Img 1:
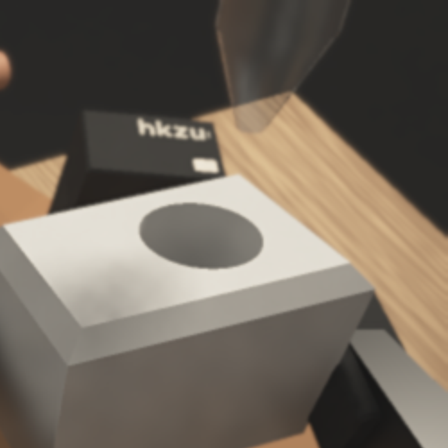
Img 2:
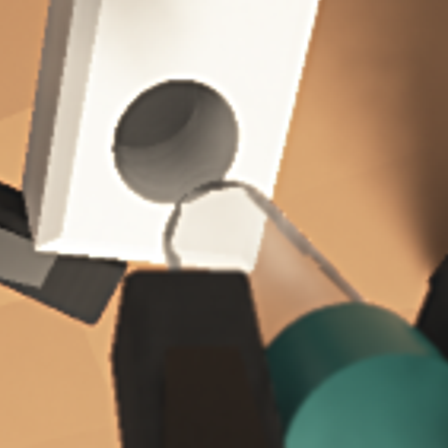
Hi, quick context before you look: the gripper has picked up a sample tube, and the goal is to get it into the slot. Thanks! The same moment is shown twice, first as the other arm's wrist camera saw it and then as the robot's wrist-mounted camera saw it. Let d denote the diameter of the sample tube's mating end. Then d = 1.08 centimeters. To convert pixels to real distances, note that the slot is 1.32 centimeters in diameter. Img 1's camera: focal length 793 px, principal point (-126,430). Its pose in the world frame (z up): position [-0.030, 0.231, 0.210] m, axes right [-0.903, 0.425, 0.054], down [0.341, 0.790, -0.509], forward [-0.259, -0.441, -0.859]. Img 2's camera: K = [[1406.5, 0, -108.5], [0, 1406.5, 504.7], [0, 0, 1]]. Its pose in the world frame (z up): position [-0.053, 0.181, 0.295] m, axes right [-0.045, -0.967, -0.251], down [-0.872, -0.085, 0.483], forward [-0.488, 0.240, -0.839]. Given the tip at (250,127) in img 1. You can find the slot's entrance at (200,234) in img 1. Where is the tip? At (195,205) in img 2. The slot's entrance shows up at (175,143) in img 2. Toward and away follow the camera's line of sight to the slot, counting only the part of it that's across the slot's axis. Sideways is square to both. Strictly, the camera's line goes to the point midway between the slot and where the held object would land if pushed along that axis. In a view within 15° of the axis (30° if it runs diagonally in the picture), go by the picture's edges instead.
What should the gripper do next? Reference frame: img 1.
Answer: Tilt the sample tube's back end 2 degrees right and 2 degrees towards the camera, pivoting on its tip. Shift the sample tube 1.8 mm left and 2.4 mm towards the camera. Then push it straight in.
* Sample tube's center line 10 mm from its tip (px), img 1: (277,22)
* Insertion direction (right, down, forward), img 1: [0.05, 0.69, 0.73]
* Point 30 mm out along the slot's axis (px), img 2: (234,236)
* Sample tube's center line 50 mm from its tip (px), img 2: (372,431)
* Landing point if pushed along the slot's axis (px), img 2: (175,172)
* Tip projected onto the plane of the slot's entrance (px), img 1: (220,226)
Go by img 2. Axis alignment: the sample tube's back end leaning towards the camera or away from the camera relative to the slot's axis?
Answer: Away
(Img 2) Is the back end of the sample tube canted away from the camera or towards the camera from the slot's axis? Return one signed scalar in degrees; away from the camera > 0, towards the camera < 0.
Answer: 2
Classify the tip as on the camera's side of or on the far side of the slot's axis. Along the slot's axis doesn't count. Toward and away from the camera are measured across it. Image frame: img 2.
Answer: Far side
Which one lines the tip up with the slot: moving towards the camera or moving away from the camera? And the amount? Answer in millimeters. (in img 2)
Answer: Towards, 2.6 mm
